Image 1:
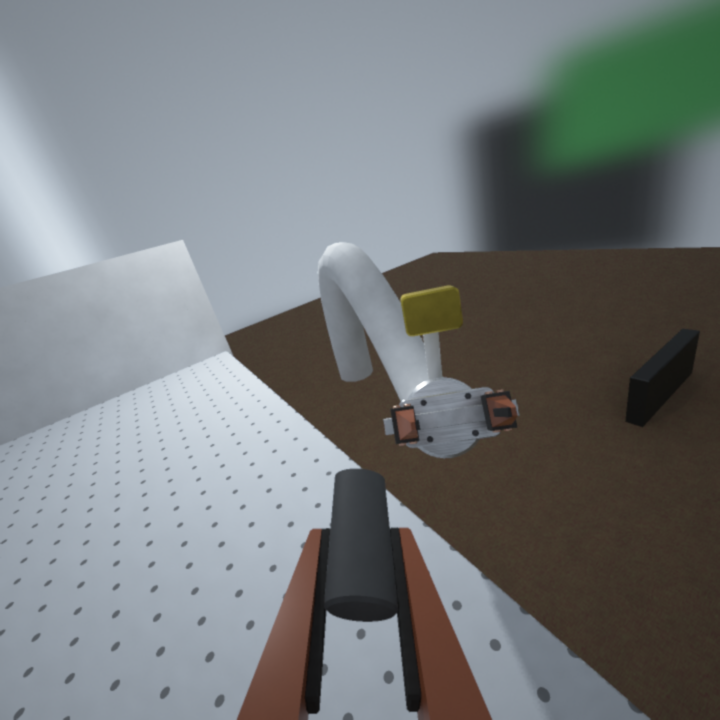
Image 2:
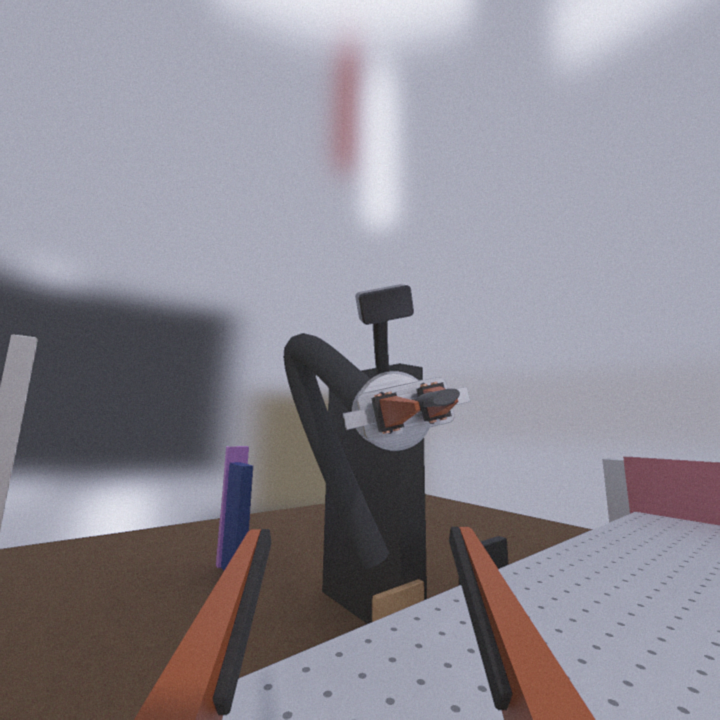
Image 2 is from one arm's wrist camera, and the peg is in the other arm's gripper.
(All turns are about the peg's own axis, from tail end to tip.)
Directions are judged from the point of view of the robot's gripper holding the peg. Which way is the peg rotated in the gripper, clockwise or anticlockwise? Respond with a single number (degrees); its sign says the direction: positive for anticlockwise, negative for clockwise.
-8
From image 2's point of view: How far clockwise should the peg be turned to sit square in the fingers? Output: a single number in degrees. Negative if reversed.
8
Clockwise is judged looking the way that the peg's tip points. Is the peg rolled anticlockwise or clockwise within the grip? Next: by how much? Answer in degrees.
8 degrees clockwise
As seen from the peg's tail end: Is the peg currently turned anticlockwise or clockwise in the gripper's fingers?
Clockwise
